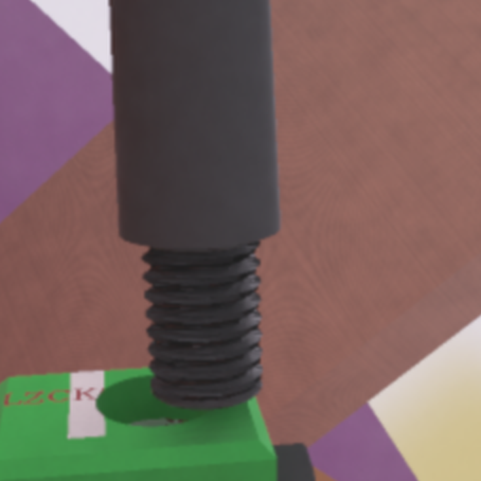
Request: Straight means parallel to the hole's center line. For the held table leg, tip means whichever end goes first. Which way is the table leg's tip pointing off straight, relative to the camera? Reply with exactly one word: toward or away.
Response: toward

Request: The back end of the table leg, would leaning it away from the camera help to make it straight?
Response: No

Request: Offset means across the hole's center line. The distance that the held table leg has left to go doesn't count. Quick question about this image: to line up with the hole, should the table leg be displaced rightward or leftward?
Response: It should be displaced leftward.

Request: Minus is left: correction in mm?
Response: -7 mm

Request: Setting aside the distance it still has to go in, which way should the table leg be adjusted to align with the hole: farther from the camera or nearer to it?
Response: Farther
